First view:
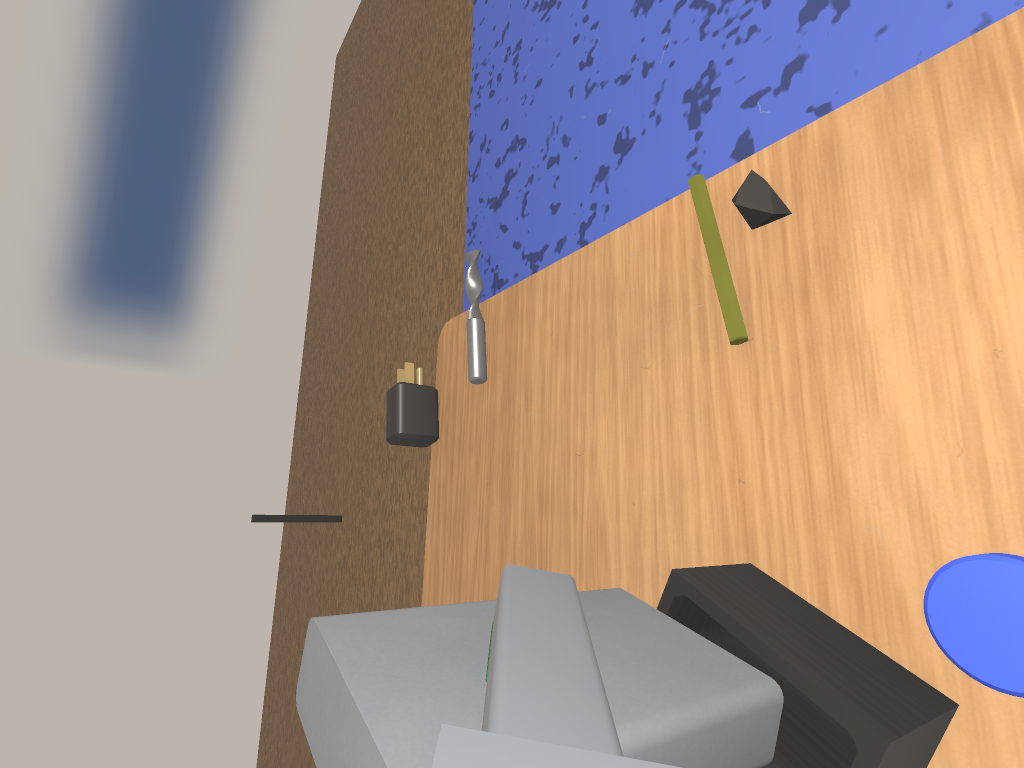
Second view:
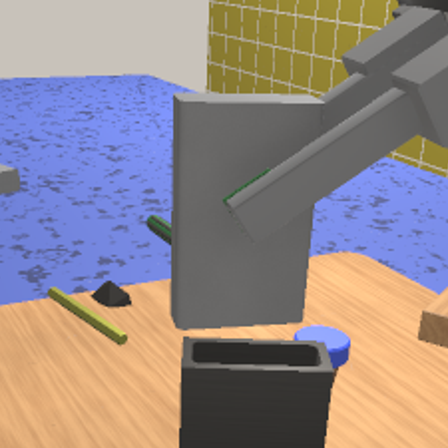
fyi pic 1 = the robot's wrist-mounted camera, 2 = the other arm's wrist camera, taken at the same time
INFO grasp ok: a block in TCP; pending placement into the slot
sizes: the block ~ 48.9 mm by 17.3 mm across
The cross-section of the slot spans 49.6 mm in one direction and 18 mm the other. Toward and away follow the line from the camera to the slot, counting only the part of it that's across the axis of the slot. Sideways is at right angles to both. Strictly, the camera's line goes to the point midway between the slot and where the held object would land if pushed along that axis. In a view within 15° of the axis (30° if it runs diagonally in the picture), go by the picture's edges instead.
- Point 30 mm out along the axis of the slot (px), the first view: x=657, y=710
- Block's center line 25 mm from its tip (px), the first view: x=602, y=680
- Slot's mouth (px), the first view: x=741, y=685
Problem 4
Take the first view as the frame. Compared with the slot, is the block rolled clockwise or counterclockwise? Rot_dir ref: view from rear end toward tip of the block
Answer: Counterclockwise
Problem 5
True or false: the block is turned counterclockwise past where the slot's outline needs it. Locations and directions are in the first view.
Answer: True
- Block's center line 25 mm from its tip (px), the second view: x=240, y=254
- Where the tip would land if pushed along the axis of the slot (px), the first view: x=716, y=654
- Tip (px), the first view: x=679, y=662
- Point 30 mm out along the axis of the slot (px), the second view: x=261, y=281
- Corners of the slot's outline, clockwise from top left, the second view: x=192, y=341, x=316, y=345, x=322, y=366, x=191, y=363
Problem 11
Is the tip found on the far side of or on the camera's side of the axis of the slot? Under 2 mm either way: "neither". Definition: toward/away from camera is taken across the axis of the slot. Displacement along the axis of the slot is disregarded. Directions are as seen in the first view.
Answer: Far side
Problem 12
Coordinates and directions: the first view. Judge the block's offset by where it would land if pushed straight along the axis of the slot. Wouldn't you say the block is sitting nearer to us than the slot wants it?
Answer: No
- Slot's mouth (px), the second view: x=256, y=353
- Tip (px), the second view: x=236, y=316
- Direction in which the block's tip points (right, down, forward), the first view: [0.81, 0.15, 0.56]
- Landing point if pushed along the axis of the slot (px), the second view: x=234, y=350
